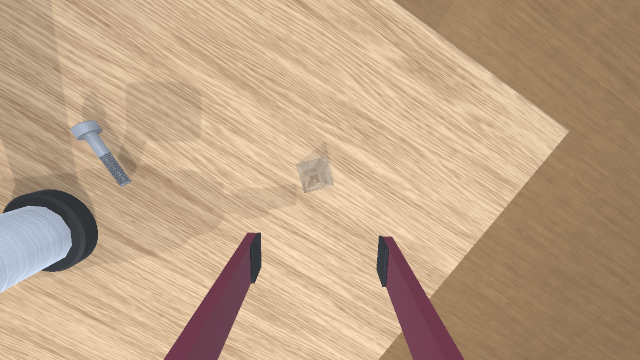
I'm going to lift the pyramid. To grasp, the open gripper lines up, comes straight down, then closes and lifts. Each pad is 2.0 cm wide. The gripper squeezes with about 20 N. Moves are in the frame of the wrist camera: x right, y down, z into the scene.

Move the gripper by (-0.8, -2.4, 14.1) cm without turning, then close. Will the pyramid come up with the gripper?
No

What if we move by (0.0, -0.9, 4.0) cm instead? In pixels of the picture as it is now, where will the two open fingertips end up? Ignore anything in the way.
(274, 220) and (365, 223)

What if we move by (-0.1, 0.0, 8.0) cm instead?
(280, 225) and (355, 227)

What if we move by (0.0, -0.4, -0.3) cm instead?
(260, 243) and (378, 246)
